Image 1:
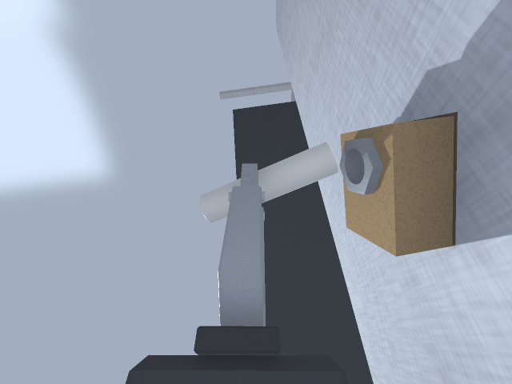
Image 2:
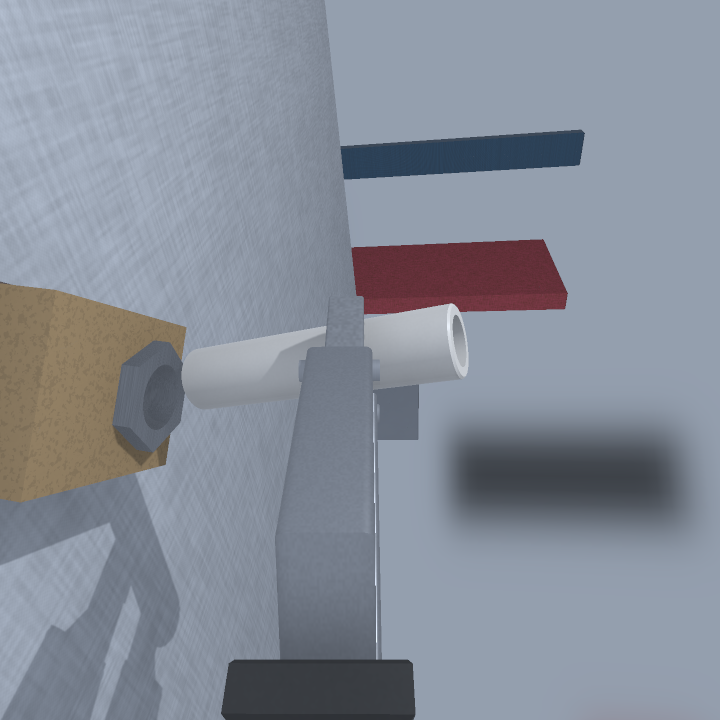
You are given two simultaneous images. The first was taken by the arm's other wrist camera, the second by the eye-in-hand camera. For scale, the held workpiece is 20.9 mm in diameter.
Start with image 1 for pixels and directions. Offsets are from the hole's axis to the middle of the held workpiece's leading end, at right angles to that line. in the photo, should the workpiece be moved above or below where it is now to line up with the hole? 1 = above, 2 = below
2
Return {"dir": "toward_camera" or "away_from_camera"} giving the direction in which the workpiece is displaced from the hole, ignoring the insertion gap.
{"dir": "away_from_camera"}
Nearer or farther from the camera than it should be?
farther
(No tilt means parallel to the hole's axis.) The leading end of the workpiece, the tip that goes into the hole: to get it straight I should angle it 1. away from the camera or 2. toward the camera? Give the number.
1
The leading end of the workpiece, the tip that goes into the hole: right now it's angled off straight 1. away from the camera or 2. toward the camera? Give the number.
2
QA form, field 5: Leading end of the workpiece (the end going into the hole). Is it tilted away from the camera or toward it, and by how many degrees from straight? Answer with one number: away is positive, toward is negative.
-15°
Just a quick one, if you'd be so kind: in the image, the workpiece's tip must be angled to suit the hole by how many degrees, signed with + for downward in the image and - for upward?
+15°
